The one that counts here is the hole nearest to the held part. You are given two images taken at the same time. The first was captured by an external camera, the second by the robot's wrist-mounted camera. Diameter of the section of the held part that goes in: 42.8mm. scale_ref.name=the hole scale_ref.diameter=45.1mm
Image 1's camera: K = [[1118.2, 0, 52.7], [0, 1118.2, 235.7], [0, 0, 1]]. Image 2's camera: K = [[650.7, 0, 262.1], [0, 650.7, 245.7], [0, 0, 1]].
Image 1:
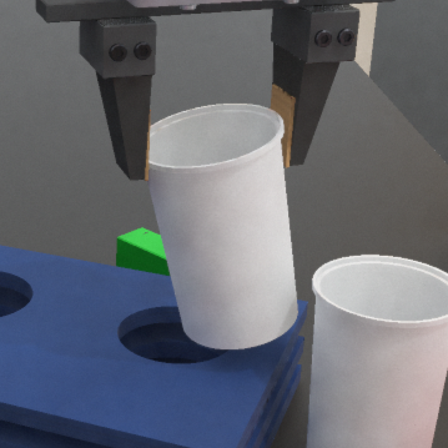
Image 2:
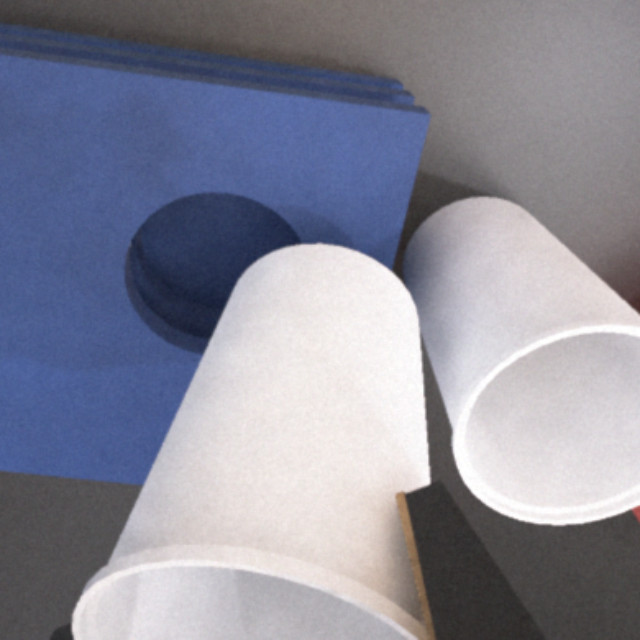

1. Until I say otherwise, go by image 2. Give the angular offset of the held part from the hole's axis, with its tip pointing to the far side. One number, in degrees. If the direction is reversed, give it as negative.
-6

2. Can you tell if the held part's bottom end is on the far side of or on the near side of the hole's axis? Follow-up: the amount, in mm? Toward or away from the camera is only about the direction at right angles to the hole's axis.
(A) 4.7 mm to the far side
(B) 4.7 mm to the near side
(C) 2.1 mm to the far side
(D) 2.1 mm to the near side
A

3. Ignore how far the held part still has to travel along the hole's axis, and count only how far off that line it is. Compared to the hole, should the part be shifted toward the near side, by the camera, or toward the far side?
Toward the near side, 4.7 mm.

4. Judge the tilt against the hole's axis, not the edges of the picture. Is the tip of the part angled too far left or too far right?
Too far right

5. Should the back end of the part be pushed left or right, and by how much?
Right, 11°

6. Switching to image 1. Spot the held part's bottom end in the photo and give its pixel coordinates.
(239, 316)

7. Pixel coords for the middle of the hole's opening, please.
(175, 333)

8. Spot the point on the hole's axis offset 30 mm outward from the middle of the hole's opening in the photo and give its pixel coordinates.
(178, 263)

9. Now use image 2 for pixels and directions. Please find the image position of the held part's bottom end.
(321, 324)

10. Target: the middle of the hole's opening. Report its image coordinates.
(217, 279)

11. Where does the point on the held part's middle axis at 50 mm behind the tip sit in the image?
(286, 516)

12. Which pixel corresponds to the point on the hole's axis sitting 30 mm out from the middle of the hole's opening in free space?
(208, 350)

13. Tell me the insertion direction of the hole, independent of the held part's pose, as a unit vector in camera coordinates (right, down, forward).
[0.00, -0.43, 0.90]

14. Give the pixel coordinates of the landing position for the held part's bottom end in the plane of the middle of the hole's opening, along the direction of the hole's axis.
(317, 294)

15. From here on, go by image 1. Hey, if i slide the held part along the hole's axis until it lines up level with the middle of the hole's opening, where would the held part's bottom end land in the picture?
(237, 347)

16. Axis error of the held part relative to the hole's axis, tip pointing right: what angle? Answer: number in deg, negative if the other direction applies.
12

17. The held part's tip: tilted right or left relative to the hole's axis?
Right

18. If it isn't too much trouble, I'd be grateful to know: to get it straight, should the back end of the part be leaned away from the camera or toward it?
Away

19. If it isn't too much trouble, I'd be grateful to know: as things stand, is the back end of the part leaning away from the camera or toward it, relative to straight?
Toward
